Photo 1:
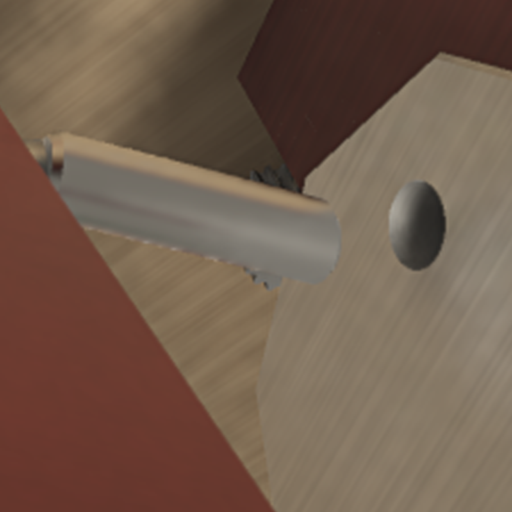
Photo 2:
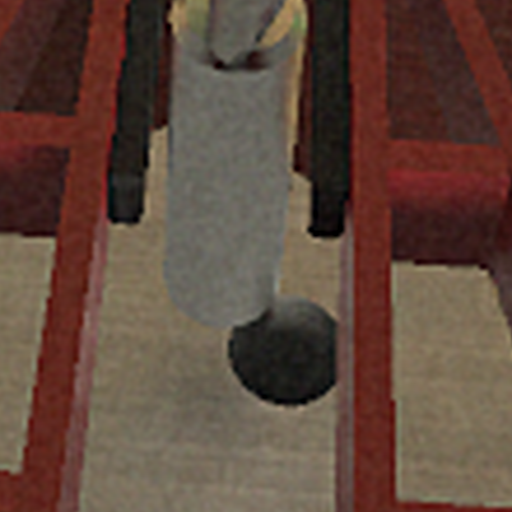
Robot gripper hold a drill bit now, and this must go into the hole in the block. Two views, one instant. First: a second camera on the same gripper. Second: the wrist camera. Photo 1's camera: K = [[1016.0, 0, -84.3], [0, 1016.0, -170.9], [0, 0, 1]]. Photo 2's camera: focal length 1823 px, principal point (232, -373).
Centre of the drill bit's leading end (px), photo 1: (322, 242)
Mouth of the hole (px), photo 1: (416, 224)
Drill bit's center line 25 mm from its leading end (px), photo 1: (104, 187)
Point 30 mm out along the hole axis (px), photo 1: (153, 157)
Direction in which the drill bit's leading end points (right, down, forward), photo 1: [0.96, 0.27, 0.11]
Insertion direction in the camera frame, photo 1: [0.96, 0.27, 0.11]
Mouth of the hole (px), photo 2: (287, 349)
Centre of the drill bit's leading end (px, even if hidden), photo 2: (221, 279)
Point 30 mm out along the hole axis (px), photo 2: (313, 119)
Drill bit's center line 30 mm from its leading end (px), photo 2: (238, 29)
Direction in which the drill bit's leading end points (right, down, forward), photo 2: [-0.04, 0.77, 0.64]
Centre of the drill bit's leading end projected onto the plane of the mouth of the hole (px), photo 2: (218, 335)
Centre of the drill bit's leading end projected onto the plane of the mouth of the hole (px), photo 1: (390, 259)

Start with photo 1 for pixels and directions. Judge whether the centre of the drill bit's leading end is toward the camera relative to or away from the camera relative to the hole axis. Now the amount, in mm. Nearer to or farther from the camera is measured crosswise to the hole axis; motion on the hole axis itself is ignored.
Away, 3.6 mm

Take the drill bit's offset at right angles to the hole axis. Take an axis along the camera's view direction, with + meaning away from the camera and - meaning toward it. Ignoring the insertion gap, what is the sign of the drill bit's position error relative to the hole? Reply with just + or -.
+

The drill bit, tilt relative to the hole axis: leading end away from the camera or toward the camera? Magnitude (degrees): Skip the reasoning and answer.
0°

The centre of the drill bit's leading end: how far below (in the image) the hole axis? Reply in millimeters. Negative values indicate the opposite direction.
4.1

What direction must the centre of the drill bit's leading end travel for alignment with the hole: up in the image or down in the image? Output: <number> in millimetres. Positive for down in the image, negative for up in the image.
-4.1
